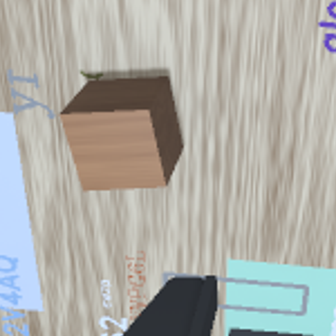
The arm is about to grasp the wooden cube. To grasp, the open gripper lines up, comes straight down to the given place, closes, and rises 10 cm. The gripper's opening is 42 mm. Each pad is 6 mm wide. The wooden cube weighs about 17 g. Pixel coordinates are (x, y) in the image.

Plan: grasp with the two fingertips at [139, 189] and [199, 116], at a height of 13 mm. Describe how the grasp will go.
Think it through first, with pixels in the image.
Way in: clear.
The fingers overlap it by 18 mm from their tips.
They meet a corner or a slope.
That's too steep for friction to hold.
Answer: It slips out as the fingers close.
